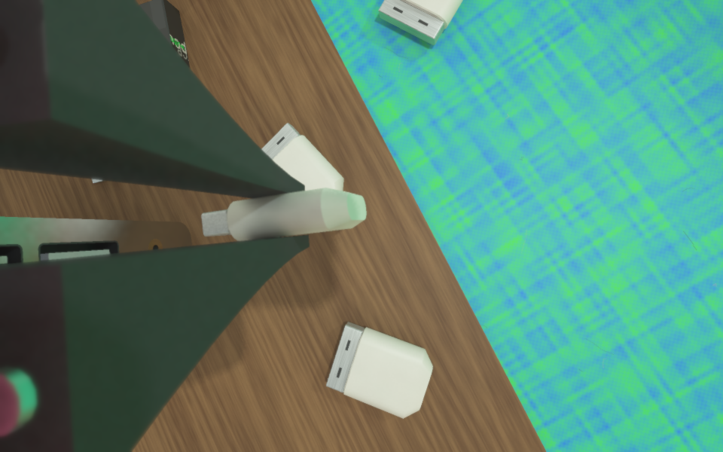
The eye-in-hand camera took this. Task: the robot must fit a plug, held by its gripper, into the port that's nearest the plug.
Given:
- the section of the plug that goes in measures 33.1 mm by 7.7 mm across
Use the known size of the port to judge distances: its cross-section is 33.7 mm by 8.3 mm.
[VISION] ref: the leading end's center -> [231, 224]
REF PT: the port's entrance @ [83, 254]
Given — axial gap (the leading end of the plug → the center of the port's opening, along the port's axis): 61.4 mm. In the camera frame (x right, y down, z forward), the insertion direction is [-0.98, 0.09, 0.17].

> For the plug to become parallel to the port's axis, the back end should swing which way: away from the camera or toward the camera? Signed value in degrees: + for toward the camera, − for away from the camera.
-5

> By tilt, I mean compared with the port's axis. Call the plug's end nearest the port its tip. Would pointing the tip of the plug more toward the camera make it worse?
No

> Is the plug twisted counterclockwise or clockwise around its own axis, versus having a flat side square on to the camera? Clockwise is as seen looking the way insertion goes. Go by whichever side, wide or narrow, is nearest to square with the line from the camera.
Clockwise
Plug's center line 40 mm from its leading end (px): [336, 210]
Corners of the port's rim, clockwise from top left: [39, 244], [117, 241], [118, 261], [41, 269]
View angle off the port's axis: 45°
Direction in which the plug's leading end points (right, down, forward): [-0.96, 0.12, 0.25]
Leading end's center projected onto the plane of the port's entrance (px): [83, 238]
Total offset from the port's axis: 5.9 mm
